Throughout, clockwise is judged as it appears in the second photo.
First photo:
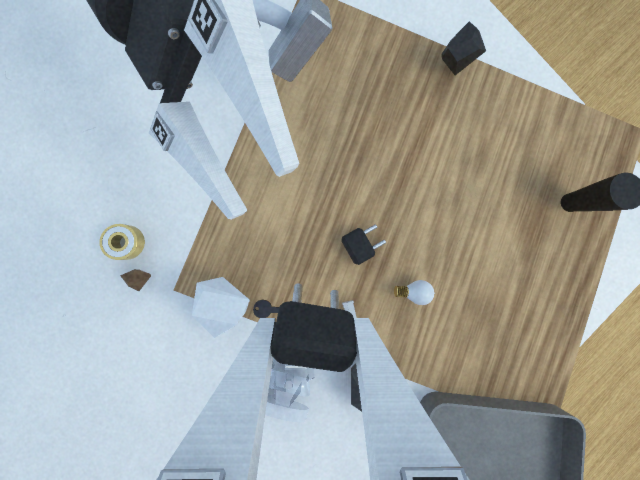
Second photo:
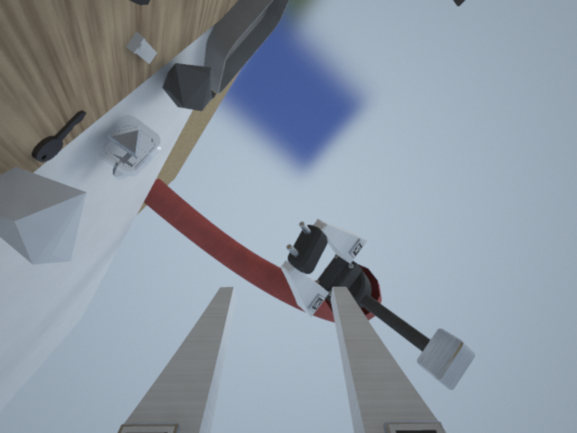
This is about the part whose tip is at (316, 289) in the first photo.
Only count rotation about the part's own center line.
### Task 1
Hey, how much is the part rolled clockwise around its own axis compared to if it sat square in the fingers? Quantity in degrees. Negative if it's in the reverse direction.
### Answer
-12
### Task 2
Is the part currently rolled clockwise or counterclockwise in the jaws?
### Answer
Counterclockwise
